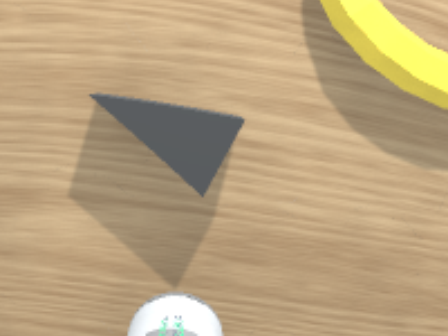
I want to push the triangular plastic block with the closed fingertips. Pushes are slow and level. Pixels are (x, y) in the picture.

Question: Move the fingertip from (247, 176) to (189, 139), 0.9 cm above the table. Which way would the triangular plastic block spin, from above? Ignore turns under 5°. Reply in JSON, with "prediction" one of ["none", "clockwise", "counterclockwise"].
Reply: {"prediction": "none"}
